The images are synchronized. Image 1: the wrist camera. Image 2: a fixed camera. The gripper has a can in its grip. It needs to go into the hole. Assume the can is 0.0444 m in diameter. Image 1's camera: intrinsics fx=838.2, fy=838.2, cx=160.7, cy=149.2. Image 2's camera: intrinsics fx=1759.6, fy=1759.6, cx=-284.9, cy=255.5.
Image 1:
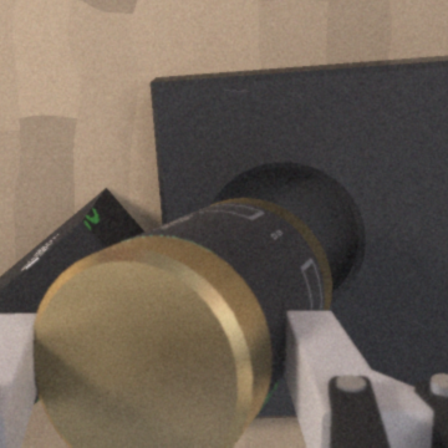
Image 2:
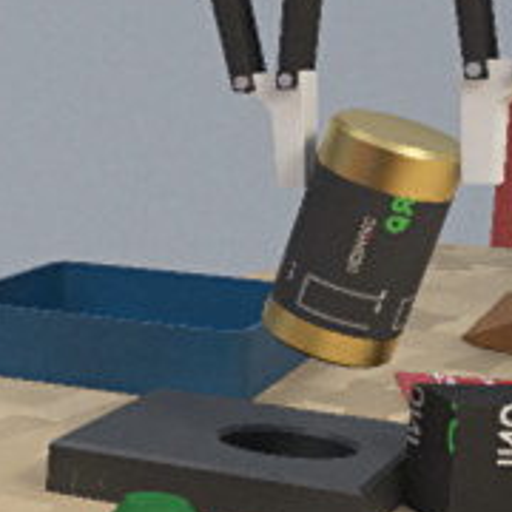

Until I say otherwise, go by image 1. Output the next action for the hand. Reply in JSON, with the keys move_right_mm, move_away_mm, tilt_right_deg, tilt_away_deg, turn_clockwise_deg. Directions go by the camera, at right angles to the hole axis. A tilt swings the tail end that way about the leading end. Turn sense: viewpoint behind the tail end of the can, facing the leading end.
{"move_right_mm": 10.2, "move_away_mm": 1.1, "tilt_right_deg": 16, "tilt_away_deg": 7, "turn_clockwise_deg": 0}
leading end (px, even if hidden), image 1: (250,279)
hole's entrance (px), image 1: (283,241)
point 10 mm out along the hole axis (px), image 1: (284,251)
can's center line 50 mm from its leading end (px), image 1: (183,330)
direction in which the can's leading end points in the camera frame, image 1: [0.38, -0.07, 0.92]
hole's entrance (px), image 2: (287,440)
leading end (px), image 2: (324,341)
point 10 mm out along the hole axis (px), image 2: (289,412)
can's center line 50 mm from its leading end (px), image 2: (373,207)
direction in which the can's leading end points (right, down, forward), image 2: [-0.19, 0.91, 0.38]
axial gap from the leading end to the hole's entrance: 36.8 mm
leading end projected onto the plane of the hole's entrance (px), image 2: (316,445)
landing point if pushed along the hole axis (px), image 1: (249,240)
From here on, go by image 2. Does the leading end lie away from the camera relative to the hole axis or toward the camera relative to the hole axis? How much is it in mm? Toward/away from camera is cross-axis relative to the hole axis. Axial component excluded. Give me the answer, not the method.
toward, 3.3 mm
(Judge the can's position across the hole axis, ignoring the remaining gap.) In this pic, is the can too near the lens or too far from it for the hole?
Too near
